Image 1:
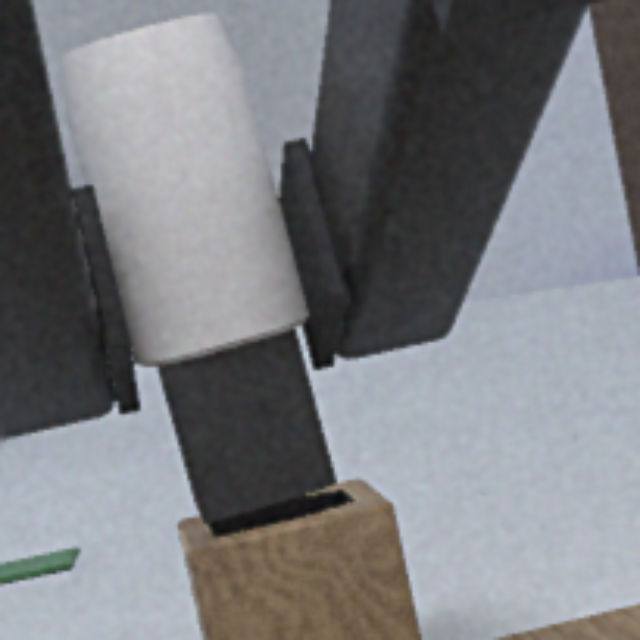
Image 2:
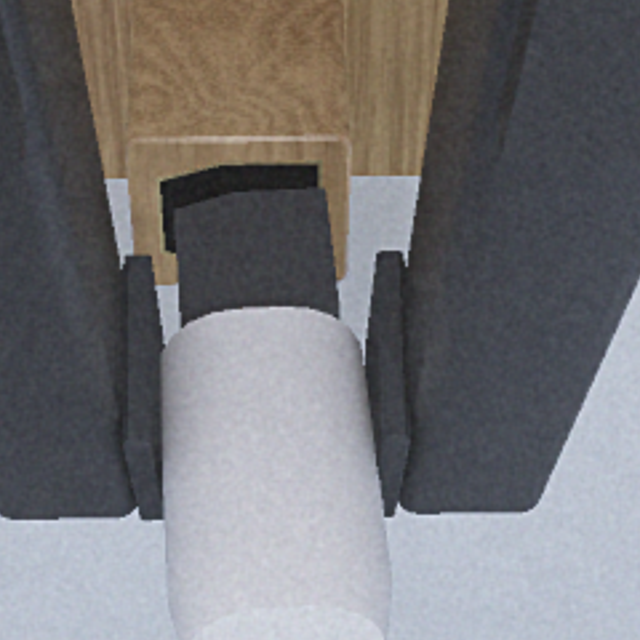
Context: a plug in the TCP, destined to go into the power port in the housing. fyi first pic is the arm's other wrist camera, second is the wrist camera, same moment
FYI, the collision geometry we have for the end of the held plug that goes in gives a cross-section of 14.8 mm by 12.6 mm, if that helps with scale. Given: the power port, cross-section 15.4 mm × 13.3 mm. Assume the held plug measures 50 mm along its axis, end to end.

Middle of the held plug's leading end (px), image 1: (266, 497)
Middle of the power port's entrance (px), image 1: (279, 511)
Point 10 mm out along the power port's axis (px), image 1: (260, 420)
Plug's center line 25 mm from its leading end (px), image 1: (204, 272)
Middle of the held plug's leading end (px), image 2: (250, 237)
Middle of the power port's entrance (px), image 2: (240, 215)
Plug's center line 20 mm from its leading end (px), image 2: (263, 386)
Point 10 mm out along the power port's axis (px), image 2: (240, 287)
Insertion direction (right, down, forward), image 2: [-0.02, -0.79, 0.61]
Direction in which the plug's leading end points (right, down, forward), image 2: [-0.07, -0.79, 0.61]
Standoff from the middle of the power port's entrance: 1.6 mm
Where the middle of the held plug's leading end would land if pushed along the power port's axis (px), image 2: (250, 226)
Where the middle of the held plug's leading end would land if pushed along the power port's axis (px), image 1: (269, 511)
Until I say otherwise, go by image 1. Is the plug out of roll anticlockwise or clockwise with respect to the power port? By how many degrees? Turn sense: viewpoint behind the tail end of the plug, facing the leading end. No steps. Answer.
0.0 deg
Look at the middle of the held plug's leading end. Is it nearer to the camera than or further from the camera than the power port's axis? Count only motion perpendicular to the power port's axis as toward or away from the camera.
Further
